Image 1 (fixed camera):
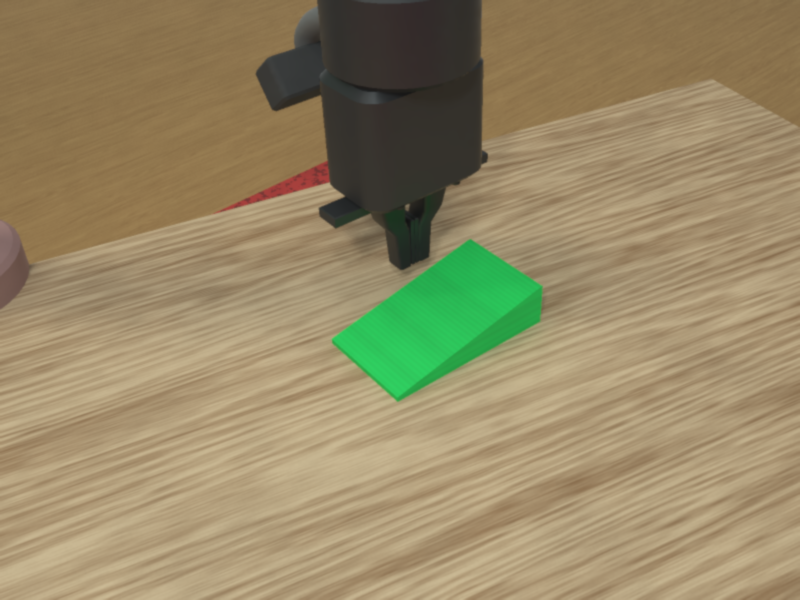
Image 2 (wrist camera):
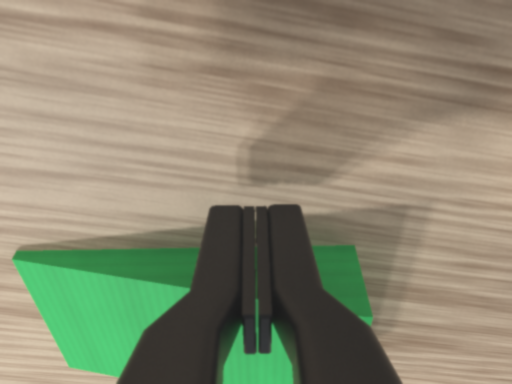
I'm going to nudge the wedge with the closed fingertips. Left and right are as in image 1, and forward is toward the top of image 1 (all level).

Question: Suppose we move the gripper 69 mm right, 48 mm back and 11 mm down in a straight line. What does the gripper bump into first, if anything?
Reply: The wedge
